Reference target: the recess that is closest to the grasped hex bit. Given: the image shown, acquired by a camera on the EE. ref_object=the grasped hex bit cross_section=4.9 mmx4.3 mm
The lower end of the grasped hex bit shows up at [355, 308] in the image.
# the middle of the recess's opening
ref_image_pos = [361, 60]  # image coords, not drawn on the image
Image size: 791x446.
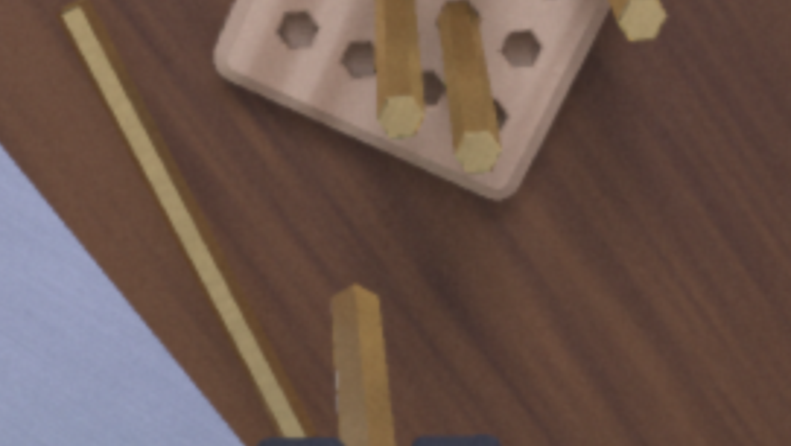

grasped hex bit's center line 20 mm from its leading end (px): [362, 388]
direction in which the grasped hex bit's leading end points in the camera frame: [-0.02, -0.44, 0.90]
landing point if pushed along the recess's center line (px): [357, 71]

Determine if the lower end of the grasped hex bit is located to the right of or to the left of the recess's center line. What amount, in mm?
0.5 mm left

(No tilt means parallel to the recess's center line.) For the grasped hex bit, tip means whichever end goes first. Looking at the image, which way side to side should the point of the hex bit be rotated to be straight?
Right

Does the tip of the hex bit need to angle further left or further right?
Further right

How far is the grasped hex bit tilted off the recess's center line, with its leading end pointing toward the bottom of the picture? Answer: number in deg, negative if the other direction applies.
-1

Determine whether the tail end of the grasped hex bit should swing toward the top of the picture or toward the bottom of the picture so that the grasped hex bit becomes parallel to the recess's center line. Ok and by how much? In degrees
1° up

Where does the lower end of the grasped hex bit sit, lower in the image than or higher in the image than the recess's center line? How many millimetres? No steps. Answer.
1.4 mm lower

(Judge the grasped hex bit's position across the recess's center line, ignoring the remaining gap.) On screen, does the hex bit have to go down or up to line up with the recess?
Up
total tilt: 2°
